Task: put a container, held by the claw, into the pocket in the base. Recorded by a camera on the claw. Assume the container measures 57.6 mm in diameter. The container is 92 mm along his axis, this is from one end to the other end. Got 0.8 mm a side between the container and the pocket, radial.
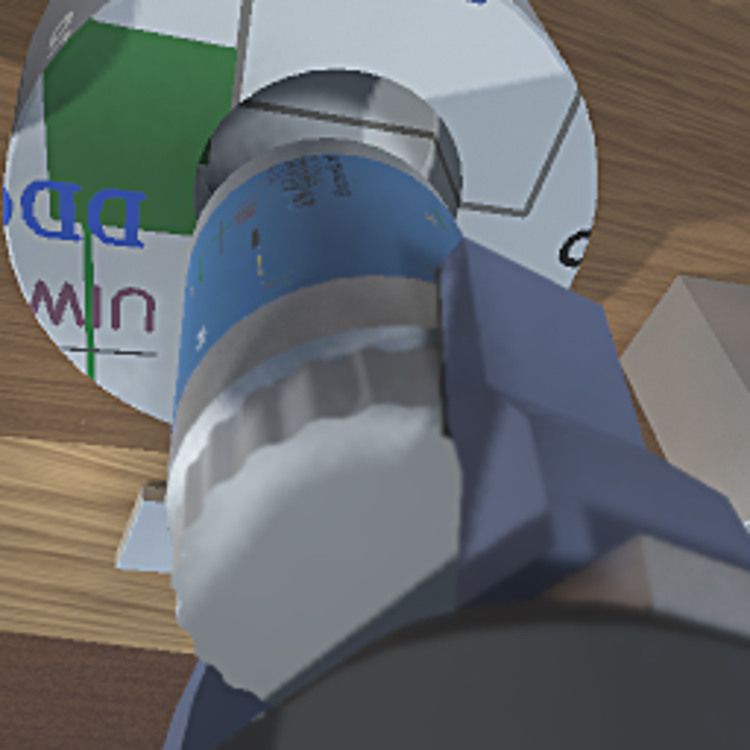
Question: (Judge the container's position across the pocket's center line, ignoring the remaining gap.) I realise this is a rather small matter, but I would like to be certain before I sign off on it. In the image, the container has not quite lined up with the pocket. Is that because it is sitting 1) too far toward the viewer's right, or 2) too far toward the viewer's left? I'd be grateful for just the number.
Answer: 2
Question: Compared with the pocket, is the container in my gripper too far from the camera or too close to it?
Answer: It's too far from the camera.
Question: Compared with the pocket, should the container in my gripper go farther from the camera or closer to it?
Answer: It should go closer to the camera.
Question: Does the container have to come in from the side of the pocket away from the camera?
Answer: Yes
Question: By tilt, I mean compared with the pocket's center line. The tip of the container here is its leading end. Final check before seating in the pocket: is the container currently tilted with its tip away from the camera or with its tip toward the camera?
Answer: It is tilted with its tip 15° away from the camera.
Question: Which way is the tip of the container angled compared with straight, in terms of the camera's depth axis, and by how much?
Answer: Away from the camera, 15°
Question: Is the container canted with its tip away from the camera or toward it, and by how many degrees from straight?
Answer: Tip away from the camera, 15°
